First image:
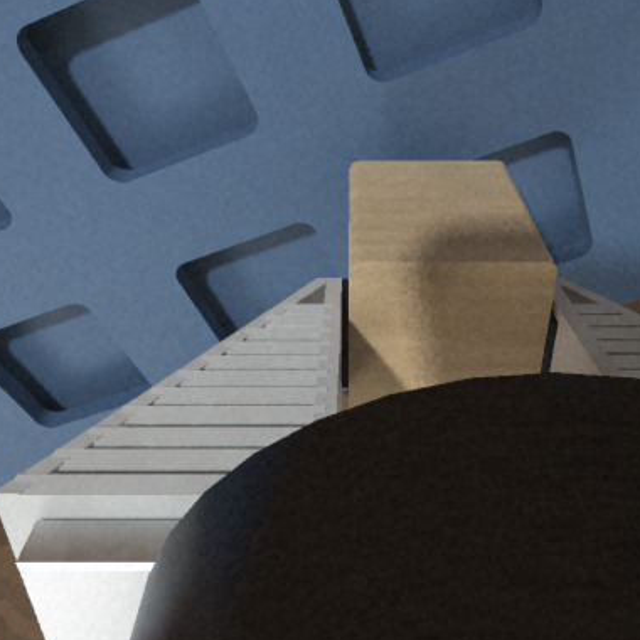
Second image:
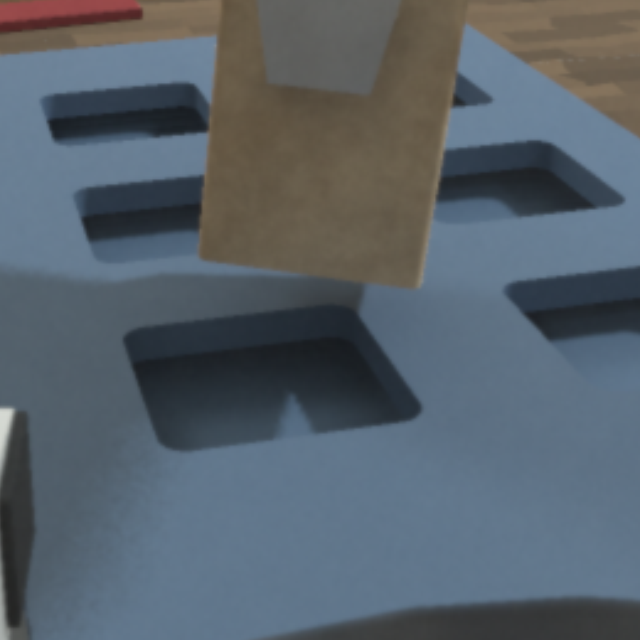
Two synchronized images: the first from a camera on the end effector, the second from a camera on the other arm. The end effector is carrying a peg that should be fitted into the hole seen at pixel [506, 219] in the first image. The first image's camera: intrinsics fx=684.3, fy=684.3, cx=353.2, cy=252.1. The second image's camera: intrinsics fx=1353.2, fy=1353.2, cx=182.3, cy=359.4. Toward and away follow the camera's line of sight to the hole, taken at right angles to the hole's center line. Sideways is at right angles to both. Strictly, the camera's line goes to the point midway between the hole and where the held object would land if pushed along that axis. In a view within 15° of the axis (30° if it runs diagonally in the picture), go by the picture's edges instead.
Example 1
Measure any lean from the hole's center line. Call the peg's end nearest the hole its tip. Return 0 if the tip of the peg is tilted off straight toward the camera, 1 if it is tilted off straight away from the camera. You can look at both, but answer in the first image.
1

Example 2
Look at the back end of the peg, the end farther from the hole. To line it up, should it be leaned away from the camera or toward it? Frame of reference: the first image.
Away

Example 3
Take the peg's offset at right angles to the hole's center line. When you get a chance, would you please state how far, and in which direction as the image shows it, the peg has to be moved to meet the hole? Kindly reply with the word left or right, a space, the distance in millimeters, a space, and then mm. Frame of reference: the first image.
right 18 mm

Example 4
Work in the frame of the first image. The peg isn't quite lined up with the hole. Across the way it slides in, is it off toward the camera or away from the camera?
toward

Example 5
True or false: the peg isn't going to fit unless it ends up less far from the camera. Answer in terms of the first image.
False

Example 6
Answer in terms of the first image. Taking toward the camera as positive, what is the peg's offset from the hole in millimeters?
13 mm

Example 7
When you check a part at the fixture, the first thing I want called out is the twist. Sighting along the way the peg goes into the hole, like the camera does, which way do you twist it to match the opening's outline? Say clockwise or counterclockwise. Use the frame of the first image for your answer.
counterclockwise

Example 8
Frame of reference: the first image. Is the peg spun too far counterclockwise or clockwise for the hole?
Clockwise
